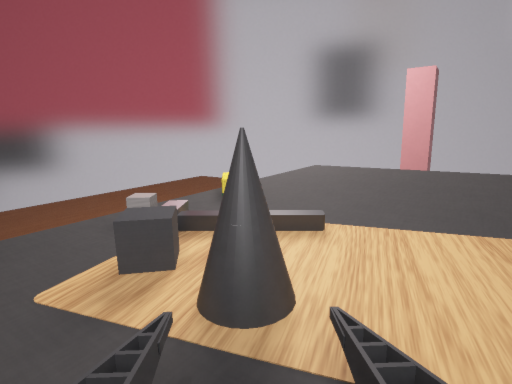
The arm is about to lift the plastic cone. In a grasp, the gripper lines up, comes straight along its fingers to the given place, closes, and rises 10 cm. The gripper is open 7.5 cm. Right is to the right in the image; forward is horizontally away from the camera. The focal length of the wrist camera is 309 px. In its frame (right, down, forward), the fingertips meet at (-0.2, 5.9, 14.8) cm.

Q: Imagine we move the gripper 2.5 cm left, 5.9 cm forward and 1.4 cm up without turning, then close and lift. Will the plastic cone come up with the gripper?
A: No.
